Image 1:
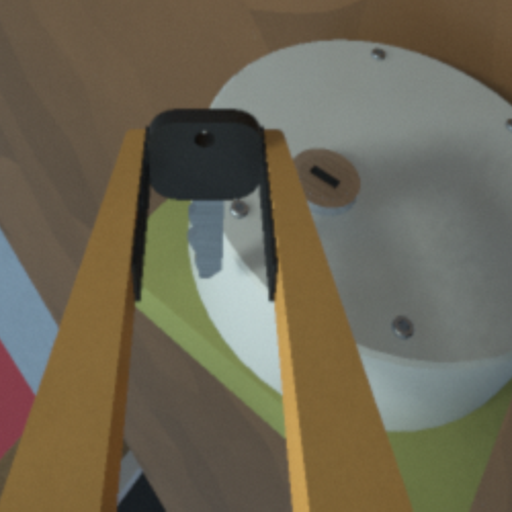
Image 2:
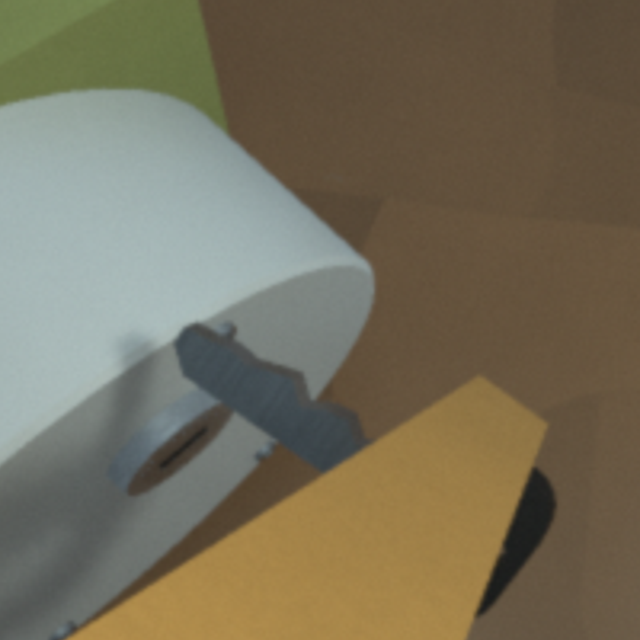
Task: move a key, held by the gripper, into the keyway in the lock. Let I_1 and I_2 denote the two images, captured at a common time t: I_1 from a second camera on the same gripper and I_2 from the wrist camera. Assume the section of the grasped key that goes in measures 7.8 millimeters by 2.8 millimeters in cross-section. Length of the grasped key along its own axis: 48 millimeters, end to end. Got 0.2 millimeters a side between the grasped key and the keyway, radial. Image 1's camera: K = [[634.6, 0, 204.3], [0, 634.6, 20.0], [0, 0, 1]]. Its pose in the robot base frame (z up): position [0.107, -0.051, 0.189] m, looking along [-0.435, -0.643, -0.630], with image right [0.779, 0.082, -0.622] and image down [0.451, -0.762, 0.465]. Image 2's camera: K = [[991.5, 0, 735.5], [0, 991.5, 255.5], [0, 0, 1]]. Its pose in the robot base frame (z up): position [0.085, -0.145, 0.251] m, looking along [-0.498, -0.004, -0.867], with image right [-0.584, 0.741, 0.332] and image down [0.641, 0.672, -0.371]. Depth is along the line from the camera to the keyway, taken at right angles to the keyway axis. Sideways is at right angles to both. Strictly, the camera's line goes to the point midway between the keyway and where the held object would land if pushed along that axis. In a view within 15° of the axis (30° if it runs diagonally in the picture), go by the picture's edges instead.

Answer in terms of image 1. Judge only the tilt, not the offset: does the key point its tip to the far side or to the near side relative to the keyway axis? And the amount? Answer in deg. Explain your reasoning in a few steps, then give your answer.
If it were straight, the key would be seen about 29° from end-on
It's seen about 34° from end-on
Its rear end leans 34 - 29 = 5° to the far side, so its tip points to the near side
So: 5° to the near side
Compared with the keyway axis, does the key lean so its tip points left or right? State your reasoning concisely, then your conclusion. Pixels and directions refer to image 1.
Tip at x=204, y=272
30 mm back along its center line: x=204, y=182
If it were straight, that would be at x=217, y=195
The difference has a component of 16.1 px left
At about 5.04 px/mm, that's 16.1 / 5.04 = 3.2 mm
Its rear end leans asin(3.2 / 30) = 6° that way, so its tip points right
So: Right
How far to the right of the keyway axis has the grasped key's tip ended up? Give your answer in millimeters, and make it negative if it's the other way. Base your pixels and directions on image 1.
-22.0
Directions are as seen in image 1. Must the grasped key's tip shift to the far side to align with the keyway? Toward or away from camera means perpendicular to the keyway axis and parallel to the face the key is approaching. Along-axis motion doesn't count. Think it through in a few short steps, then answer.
Image 1: tip at x=204, y=272, keyway at x=324, y=176
Image 2: tip at x=185, y=331, keyway at x=183, y=447
Let g be the gap along the axis, d the offset away from image 1's camera, and s the offset to the right in image 1
s ≈ -22.0 mm
In image 1 it looks -29.6 mm out along the axis: 0.63 g + 0.77 d + 0.08 s = -29.6
In image 2 it looks -9.9 mm out along the axis: 0.97 g + 0.23 d + 0.08 s = -9.9
Solving: g = 0.2 mm, d = -36.3 mm
So: Yes
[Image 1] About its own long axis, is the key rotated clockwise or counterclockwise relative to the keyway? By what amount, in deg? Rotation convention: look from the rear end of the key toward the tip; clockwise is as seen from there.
38° counterclockwise
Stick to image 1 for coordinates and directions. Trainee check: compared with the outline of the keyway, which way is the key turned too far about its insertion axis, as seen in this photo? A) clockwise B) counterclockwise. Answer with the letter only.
B
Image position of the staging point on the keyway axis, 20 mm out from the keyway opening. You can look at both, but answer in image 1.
x=341, y=127
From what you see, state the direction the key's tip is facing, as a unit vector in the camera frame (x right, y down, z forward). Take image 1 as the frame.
[0.00, 0.82, 0.57]
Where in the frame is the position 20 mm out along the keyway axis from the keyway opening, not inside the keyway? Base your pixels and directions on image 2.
x=281, y=537
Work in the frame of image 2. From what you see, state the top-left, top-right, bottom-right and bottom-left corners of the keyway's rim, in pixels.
x=158, y=466, x=205, y=425, x=207, y=430, x=161, y=469
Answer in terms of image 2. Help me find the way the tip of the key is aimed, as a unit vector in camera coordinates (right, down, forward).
[-0.80, -0.60, -0.08]
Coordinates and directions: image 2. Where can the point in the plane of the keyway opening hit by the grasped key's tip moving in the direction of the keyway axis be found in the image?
x=183, y=329
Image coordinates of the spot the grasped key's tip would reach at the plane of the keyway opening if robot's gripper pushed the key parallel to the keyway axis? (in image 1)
x=204, y=273
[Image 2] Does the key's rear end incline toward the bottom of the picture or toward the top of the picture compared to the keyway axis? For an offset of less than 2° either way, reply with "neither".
Up
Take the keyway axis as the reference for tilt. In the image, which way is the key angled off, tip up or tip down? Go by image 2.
Tip down
